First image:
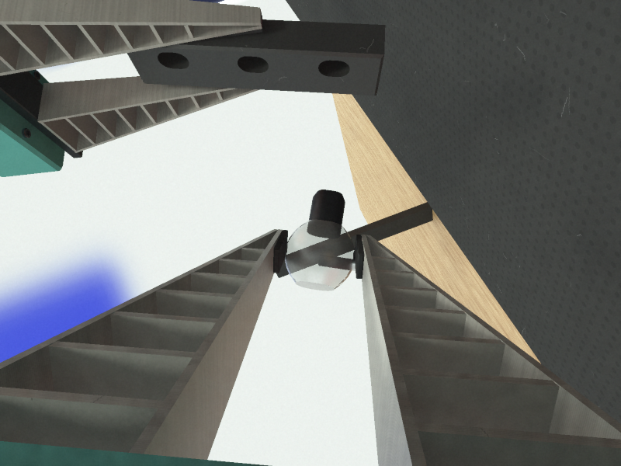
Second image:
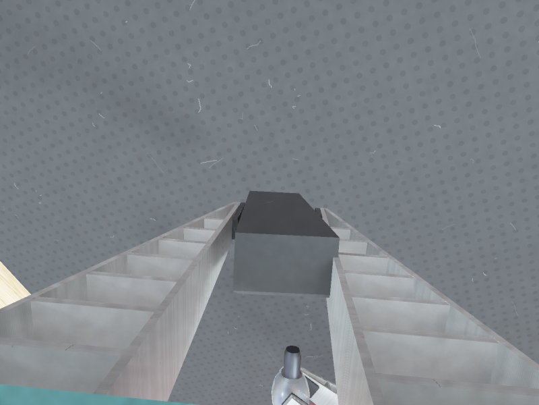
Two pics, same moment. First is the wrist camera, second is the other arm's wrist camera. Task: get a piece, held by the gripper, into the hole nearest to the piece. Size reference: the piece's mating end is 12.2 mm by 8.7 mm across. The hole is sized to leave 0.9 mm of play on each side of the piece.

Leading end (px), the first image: [329, 194]
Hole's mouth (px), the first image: [333, 68]
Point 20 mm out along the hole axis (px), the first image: [331, 107]
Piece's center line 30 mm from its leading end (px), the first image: [317, 271]
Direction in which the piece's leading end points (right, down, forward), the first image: [0.16, -0.93, 0.32]
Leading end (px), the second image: [292, 349]
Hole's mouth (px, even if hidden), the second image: [283, 230]
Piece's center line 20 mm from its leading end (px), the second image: [290, 386]
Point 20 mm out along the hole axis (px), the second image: [280, 268]
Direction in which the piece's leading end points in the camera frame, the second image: [0.05, -1.00, -0.04]
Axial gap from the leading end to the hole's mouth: 64 mm
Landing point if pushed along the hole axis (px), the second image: [300, 230]
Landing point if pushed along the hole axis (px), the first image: [339, 54]

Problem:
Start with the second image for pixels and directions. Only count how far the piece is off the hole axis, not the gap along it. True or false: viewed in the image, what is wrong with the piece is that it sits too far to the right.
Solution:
True

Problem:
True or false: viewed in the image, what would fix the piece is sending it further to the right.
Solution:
False

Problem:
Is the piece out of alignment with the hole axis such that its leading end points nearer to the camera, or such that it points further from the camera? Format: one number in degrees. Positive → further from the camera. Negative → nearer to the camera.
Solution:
5

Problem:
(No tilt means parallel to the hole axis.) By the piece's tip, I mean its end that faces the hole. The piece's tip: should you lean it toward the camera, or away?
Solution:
toward

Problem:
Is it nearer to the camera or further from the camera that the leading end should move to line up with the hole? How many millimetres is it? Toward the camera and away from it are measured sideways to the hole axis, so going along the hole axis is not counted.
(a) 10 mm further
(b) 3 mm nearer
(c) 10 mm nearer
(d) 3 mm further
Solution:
b
